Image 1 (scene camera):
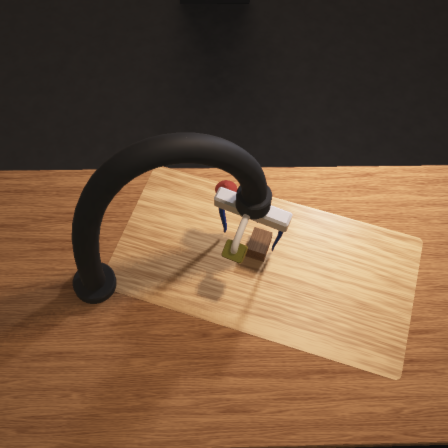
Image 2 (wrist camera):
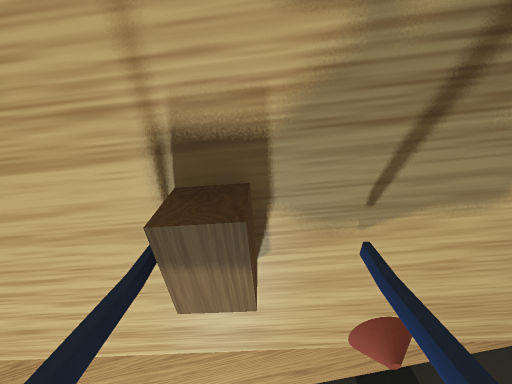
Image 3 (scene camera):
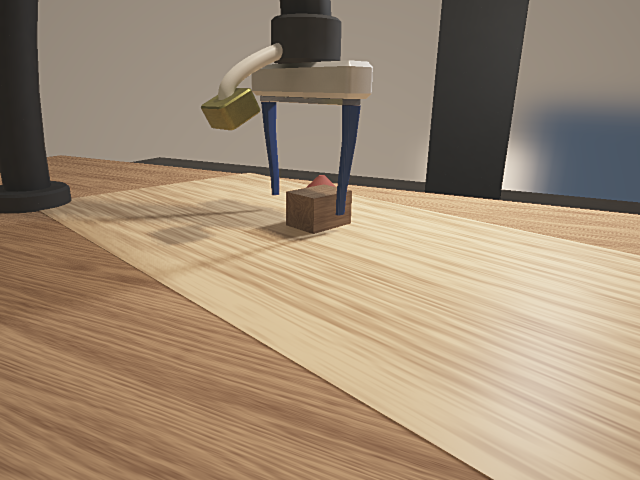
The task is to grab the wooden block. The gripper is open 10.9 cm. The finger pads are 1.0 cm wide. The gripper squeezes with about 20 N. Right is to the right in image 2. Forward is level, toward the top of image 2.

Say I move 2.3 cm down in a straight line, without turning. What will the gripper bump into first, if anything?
The table
